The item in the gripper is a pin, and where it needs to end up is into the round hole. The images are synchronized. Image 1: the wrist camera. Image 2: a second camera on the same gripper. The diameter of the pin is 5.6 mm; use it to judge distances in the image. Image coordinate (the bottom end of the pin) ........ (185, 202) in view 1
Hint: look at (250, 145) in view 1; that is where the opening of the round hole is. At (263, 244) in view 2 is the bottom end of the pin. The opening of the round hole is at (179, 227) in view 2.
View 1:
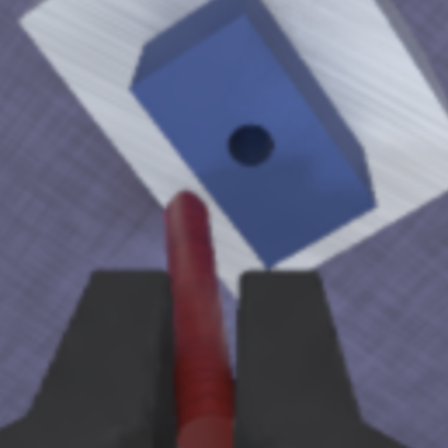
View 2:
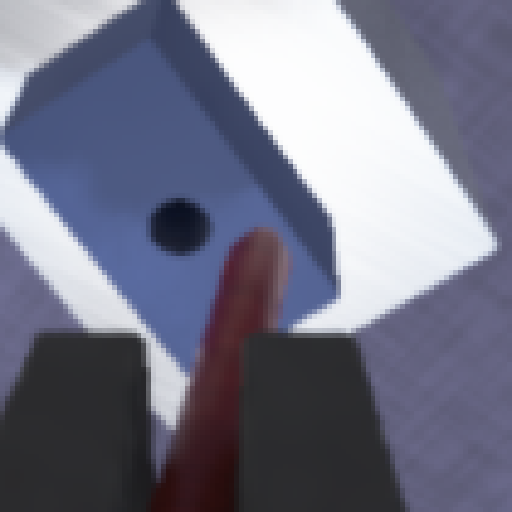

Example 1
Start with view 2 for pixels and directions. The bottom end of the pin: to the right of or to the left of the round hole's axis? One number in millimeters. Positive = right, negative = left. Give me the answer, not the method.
7.9
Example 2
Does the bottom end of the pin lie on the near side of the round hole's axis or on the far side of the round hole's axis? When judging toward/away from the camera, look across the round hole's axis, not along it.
near side
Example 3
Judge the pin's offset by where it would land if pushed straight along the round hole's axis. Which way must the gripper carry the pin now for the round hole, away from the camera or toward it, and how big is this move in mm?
Away from the camera, 3.9 mm.
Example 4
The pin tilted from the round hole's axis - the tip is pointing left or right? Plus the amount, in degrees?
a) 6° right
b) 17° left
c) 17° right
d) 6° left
a
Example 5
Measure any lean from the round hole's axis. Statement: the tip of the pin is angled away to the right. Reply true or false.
true
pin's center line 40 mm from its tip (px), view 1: (206, 404)
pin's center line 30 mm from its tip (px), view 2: (214, 429)
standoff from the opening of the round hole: 10.3 mm
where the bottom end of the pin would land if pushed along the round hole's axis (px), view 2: (263, 197)
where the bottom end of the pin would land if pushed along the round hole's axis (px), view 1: (190, 167)
